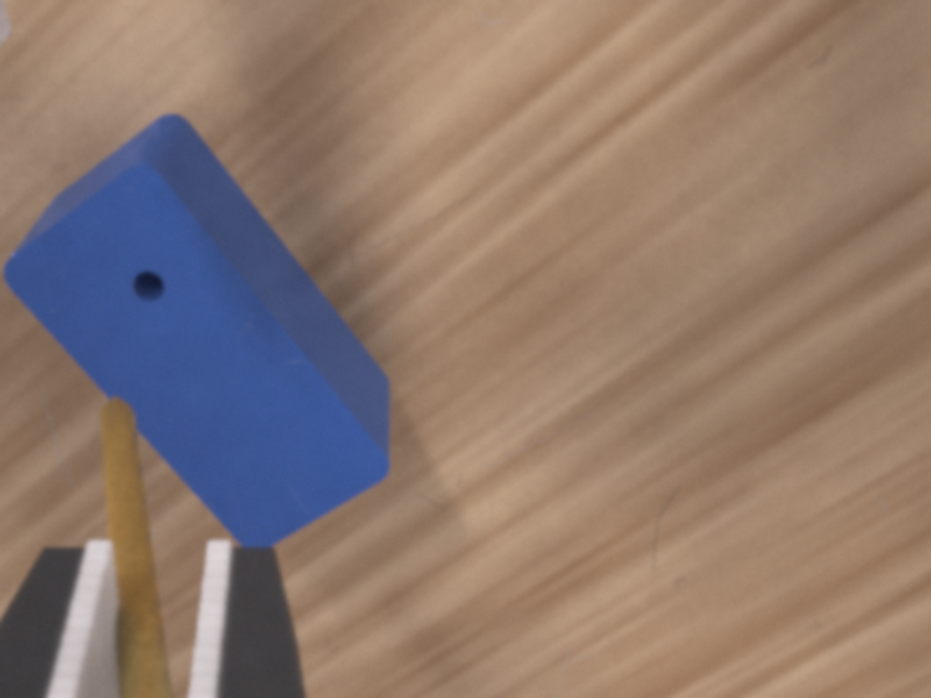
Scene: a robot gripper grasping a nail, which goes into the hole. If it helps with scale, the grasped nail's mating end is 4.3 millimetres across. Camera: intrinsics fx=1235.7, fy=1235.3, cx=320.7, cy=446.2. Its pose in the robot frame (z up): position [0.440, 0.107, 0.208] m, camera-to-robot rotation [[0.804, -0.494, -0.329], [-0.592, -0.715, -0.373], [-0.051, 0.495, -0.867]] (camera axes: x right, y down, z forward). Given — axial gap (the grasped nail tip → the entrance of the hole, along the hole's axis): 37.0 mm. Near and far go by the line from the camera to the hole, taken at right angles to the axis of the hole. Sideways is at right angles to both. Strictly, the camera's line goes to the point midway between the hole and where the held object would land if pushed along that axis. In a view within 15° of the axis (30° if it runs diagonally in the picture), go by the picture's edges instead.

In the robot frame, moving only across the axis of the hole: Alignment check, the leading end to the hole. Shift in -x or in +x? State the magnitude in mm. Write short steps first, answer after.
Move right ≈ -2.0 mm, along [0.47, -0.88, 0.00]
Move away from the camera ≈ 0.6 mm, along [-0.88, -0.47, 0.00]
x: -2.0 × 0.47 + 0.6 × -0.88 = -1.5 mm
Final answer: -x, 1.5 mm

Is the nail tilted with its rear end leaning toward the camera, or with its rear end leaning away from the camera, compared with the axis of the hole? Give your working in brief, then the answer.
Leading end at (115, 398)
50 mm back along its center line: (134, 587)
If it were straight, that would be at (12, 641)
The difference has a component of 84.0 px toward the camera
At about 8.36 px/mm, that's 84.0 / 8.36 = 10.0 mm
Its rear end leans asin(10.0 / 50) = 12° that way, so its leading end points away from the camera
Final answer: toward

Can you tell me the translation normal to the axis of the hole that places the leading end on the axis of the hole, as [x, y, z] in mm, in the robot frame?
[-1.5, 1.5, 0.0]

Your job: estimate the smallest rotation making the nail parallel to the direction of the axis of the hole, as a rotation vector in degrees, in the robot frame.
[-3, -15, 0]

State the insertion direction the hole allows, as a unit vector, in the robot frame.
[0.00, 0.00, -1.00]

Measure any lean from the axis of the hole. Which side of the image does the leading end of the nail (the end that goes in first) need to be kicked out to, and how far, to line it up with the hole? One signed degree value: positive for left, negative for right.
-10°

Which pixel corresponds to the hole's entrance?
(148, 286)

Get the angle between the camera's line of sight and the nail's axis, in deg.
21°

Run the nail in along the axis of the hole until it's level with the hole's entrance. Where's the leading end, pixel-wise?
(161, 288)
